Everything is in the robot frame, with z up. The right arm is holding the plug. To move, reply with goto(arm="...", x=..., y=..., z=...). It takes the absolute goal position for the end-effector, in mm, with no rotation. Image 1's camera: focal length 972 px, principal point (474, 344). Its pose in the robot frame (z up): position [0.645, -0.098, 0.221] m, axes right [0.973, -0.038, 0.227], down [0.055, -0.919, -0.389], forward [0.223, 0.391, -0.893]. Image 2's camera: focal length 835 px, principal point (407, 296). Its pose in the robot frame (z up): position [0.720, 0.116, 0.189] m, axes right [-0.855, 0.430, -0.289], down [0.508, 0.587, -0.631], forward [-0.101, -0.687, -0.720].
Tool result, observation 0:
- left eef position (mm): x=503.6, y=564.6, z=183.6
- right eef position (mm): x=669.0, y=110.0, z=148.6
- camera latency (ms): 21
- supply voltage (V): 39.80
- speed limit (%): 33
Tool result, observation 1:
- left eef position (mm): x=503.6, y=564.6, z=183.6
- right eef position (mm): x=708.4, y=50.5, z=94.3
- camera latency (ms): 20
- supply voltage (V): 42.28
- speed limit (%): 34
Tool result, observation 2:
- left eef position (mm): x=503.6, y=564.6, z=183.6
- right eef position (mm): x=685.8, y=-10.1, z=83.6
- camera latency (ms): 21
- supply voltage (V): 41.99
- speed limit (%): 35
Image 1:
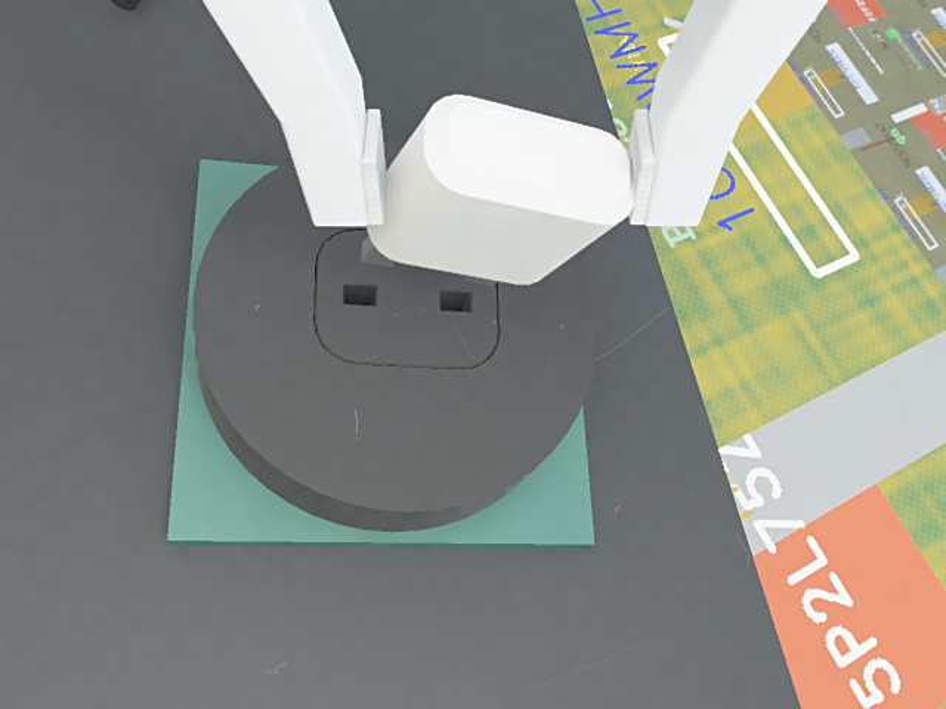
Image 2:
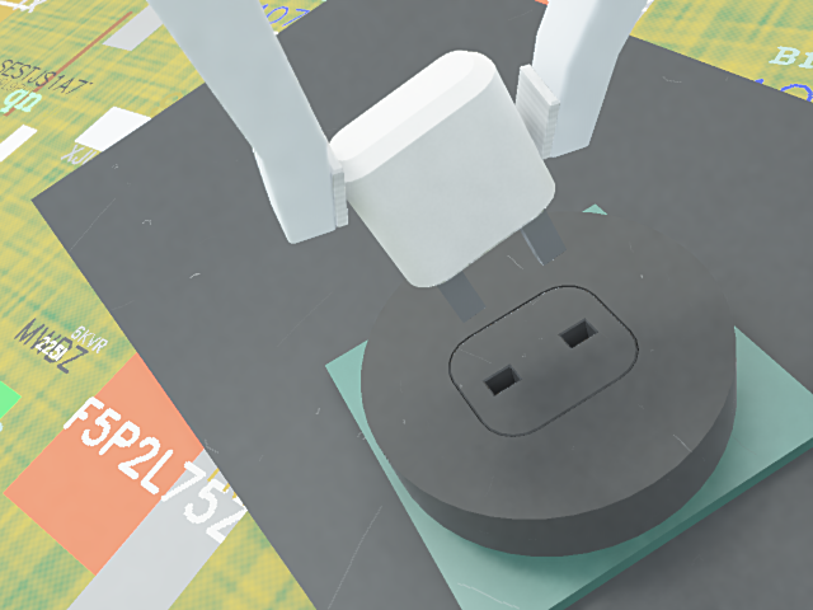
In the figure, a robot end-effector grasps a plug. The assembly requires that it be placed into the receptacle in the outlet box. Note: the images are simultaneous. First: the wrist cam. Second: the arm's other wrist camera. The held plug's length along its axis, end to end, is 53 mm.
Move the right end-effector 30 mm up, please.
goto(arm="right", x=685.8, y=-10.1, z=113.6)
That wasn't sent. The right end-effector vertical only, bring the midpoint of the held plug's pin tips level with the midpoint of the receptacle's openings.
goto(arm="right", x=685.8, y=-10.1, z=59.7)
